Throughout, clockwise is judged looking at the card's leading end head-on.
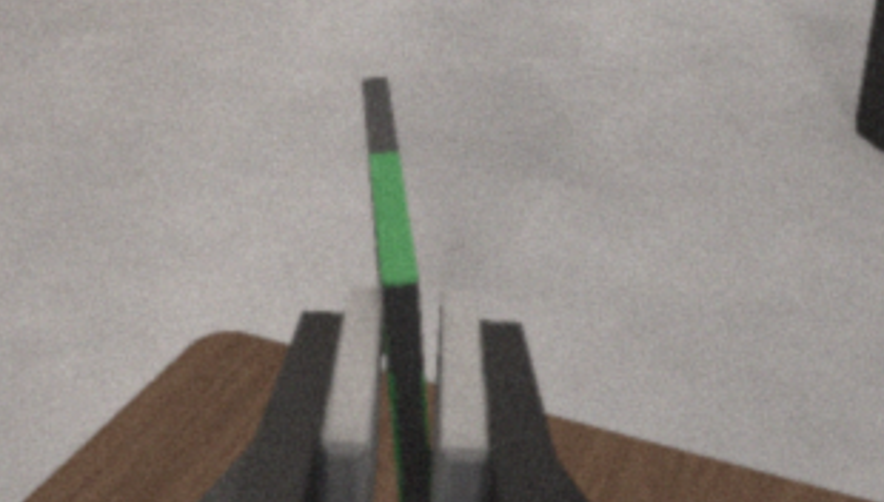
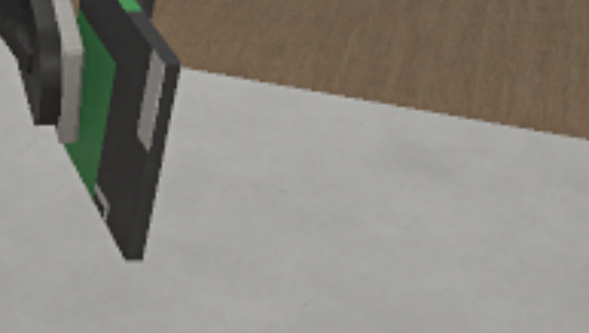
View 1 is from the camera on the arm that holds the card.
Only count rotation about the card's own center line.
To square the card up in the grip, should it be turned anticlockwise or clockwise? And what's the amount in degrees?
Anticlockwise, 6 degrees
